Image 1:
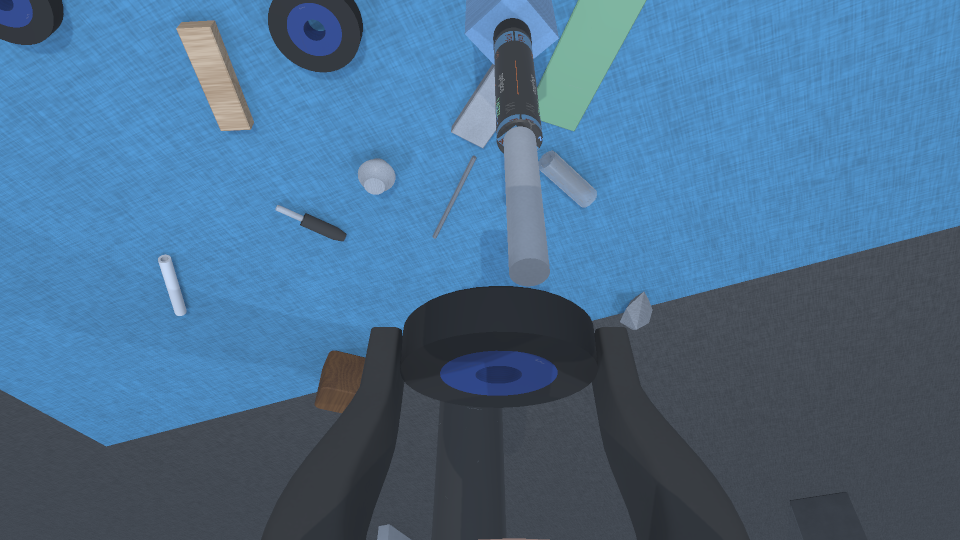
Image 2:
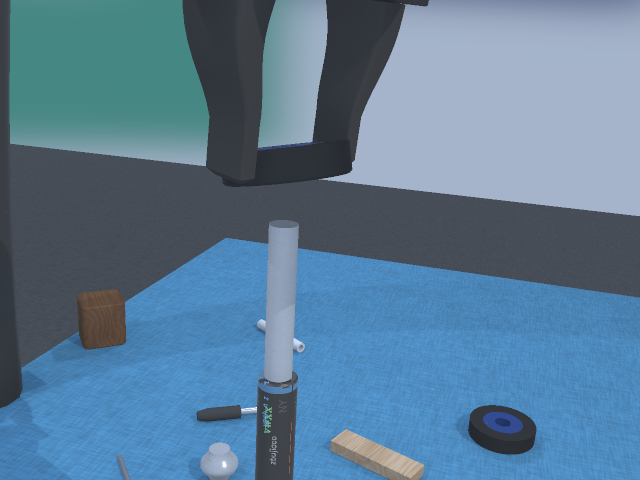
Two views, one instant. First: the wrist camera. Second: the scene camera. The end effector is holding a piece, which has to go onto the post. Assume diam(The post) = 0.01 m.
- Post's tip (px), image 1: (529, 272)
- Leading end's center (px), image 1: (498, 331)
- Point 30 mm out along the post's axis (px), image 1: (537, 376)
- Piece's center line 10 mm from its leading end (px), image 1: (498, 371)
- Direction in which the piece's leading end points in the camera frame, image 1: [0.00, -0.85, 0.53]
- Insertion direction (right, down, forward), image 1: [0.00, -0.72, 0.69]
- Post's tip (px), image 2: (283, 224)
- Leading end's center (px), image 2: (287, 178)
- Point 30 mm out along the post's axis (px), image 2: (287, 133)
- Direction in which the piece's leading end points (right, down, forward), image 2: [0.10, 0.98, 0.17]
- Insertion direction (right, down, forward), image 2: [-0.05, 0.95, 0.29]
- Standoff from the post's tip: 13.4 mm
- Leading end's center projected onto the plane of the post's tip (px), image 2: (286, 216)
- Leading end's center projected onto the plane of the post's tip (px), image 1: (497, 289)
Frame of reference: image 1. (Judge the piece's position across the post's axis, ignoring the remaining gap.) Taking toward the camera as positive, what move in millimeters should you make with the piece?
5.5 mm
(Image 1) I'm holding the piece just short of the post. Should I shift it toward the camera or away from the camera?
I should shift it toward the camera.
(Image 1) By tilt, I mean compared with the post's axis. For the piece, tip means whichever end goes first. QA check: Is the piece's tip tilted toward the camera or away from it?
The tip is tilted 12° toward the camera.
